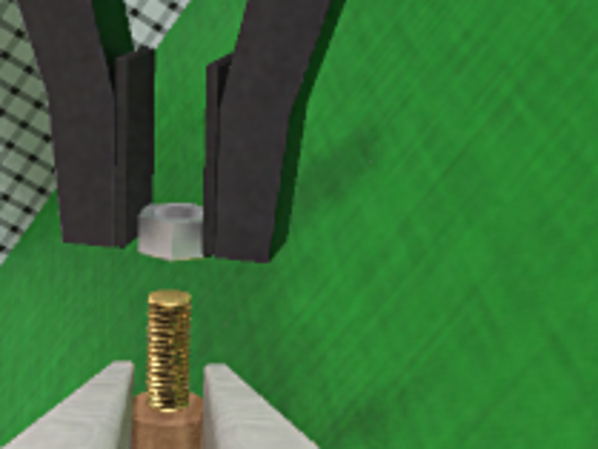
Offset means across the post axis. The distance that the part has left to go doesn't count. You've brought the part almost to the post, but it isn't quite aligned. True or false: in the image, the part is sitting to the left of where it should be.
False
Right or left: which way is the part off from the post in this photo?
It's off to the right.
